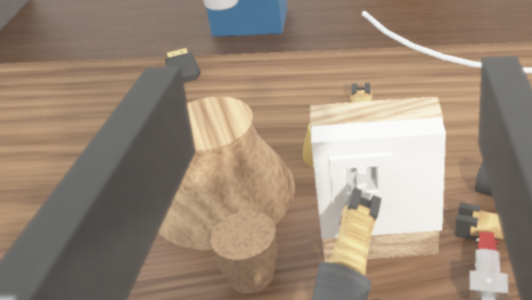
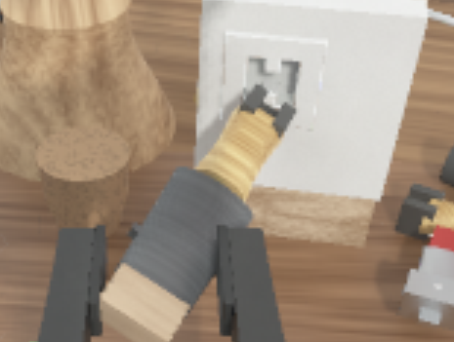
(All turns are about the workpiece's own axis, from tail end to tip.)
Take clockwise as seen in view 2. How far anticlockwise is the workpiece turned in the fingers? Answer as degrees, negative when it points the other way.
-24
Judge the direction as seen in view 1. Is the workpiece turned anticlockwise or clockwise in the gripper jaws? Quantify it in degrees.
24° clockwise
